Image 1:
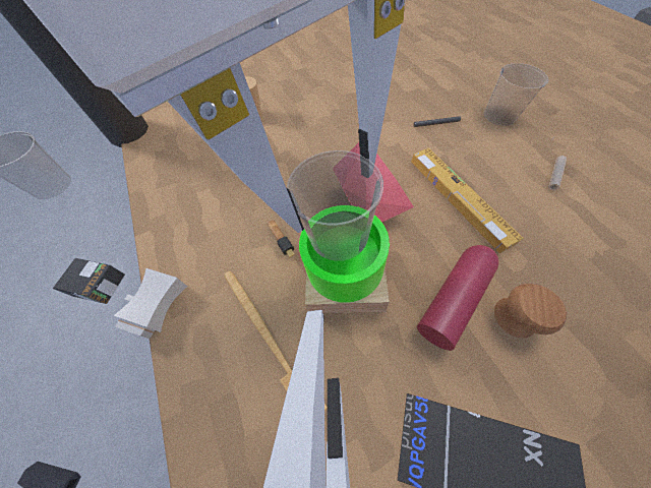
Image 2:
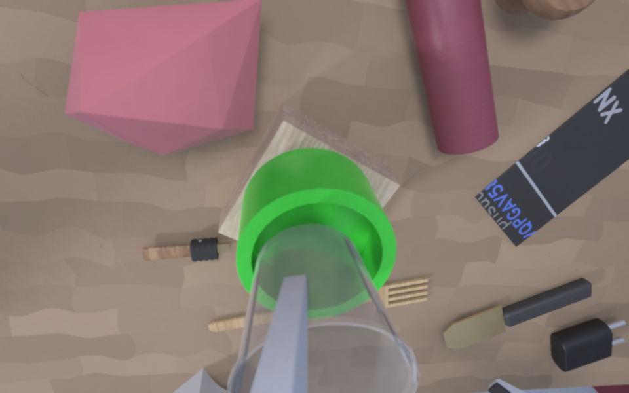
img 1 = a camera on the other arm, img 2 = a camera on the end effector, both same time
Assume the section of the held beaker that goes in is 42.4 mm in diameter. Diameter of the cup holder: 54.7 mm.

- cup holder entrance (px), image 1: [343, 241]
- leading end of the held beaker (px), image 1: [339, 235]
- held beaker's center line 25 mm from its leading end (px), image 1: [337, 215]
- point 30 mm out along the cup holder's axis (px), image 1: [342, 217]
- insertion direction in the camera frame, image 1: [0.09, 0.49, 0.87]
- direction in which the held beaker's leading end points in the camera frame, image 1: [0.09, 0.49, 0.87]
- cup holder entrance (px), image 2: [317, 260]
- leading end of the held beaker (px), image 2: [308, 268]
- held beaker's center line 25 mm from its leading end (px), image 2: [314, 313]
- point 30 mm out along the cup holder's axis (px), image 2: [327, 314]
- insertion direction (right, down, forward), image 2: [-0.10, -0.47, 0.88]
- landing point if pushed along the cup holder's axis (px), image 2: [307, 262]
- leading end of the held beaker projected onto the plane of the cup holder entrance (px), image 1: [339, 237]
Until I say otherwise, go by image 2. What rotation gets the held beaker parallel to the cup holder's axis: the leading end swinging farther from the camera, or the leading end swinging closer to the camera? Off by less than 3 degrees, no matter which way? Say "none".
none
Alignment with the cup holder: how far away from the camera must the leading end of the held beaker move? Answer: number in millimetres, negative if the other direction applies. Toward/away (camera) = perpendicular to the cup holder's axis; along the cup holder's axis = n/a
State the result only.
-0.3
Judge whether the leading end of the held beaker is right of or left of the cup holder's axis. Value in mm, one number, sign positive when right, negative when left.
-4.4
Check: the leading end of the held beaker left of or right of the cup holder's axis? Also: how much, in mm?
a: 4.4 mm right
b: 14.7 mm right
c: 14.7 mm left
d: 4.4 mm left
d
